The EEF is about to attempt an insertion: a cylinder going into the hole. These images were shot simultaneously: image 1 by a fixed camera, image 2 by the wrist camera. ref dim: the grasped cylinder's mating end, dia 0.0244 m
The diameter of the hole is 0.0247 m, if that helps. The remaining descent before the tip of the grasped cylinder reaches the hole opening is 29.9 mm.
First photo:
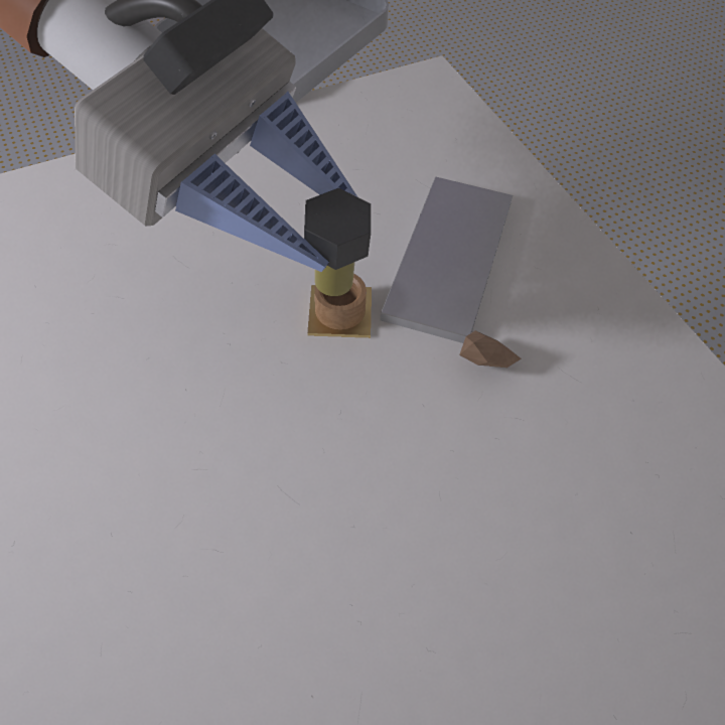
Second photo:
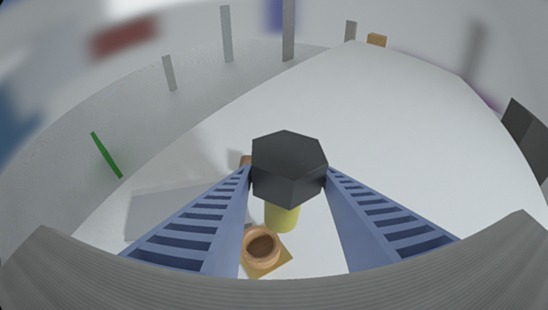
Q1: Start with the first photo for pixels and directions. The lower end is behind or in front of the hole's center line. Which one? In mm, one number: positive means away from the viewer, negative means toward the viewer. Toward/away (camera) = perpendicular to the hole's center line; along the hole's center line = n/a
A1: -18.1
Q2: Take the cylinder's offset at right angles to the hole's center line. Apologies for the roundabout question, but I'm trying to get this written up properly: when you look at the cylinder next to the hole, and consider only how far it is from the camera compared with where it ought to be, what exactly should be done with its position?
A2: Move it farther from the camera
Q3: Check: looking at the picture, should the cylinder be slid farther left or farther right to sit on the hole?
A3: Farther right
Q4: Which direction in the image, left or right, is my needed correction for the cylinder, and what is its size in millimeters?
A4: Right, 4.4 mm
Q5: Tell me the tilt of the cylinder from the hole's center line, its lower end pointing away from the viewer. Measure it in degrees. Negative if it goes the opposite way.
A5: 5
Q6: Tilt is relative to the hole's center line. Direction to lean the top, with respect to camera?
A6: Away from the camera.
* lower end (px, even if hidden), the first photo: [333, 281]
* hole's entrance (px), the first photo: [340, 289]
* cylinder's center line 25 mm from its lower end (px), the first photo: [335, 257]
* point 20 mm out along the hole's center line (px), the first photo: [340, 270]
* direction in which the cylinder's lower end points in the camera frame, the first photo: [-0.07, 0.50, 0.86]
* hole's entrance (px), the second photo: [259, 243]
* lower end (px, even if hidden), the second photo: [280, 220]
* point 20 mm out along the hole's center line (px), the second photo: [257, 233]
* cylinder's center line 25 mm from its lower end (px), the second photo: [283, 198]
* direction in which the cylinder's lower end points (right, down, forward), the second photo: [-0.05, 0.79, 0.61]
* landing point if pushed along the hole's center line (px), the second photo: [280, 236]
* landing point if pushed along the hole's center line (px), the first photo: [333, 310]
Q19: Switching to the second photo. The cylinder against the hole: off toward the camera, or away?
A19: away
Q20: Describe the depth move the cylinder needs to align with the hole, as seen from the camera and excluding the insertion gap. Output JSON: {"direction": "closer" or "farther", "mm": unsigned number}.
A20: {"direction": "closer", "mm": 5.3}
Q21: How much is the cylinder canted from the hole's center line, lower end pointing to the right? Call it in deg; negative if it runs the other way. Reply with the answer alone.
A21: -3
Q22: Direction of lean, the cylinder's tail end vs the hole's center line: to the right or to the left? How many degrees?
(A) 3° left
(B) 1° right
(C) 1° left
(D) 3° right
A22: D
